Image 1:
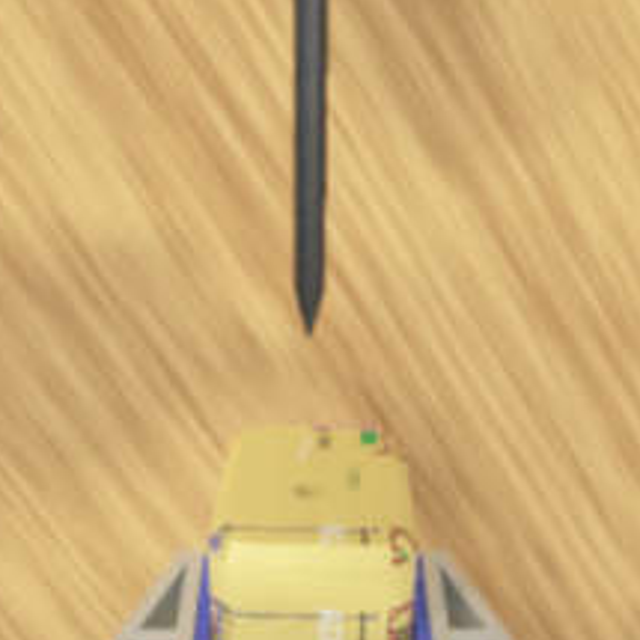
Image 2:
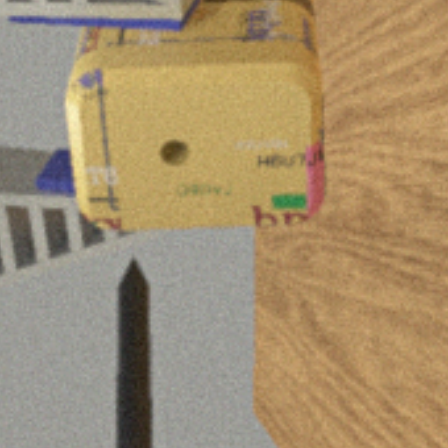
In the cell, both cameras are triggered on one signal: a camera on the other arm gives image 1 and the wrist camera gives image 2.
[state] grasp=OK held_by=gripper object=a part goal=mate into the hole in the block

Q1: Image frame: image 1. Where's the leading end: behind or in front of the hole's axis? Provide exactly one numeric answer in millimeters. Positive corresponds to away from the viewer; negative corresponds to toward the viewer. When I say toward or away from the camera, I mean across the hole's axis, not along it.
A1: -4
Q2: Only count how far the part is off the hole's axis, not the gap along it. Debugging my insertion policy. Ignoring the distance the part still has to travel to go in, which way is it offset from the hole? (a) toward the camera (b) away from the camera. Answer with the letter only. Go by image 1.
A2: a
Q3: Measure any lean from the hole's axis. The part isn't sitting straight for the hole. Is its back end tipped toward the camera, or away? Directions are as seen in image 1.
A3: Away
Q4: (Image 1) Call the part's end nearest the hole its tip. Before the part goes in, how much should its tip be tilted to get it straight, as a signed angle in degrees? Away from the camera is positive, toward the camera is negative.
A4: +4°
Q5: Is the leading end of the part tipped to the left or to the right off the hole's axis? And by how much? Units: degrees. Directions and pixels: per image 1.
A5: 0°
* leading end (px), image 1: (309, 336)
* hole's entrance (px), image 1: (308, 490)
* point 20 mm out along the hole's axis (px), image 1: (309, 337)
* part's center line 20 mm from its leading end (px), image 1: (310, 143)
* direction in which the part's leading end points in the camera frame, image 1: [-0.01, 0.93, 0.36]
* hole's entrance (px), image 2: (174, 153)
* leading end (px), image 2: (133, 259)
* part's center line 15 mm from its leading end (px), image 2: (134, 348)
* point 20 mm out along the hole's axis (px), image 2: (167, 249)
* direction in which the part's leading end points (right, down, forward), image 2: [-0.05, -0.46, 0.89]
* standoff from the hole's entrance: 22 mm
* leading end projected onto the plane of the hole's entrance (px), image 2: (146, 154)
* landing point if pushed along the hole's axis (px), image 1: (308, 506)
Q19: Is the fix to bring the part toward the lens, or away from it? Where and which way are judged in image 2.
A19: Toward the lens, 1 mm.
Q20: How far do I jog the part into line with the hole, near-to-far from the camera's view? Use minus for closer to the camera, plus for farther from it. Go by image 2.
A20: -1 mm
